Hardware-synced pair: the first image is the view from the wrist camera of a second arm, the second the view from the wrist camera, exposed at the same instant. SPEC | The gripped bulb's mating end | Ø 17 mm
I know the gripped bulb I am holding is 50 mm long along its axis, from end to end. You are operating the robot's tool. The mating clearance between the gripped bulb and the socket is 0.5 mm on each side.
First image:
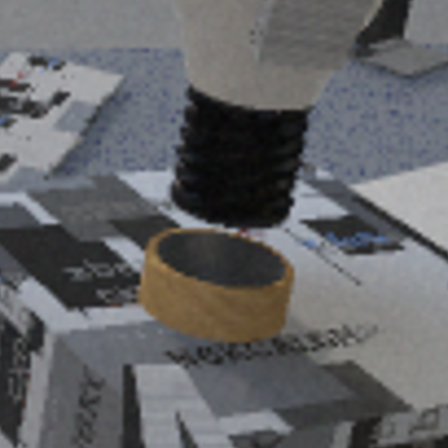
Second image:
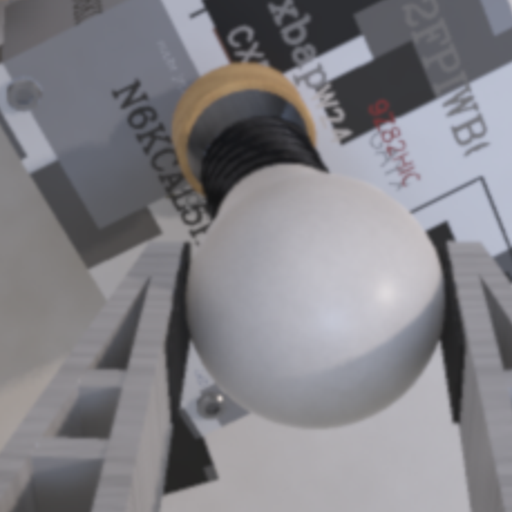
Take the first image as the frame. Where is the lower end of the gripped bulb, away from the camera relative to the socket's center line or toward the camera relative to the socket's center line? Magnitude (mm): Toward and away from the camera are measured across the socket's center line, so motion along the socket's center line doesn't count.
0 mm

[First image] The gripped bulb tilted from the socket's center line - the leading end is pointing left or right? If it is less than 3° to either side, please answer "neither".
neither

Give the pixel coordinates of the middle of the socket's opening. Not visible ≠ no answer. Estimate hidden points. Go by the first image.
(220, 258)

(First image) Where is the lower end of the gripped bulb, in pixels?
(229, 206)

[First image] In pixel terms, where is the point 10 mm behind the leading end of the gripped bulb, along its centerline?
(242, 137)

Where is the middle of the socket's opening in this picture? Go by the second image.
(248, 146)

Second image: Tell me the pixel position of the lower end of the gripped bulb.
(258, 168)

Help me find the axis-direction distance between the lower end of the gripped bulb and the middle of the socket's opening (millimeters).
8

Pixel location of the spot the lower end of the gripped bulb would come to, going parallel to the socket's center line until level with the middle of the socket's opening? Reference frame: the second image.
(248, 145)

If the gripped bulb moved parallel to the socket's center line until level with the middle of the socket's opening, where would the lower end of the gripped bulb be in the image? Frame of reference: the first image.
(219, 258)
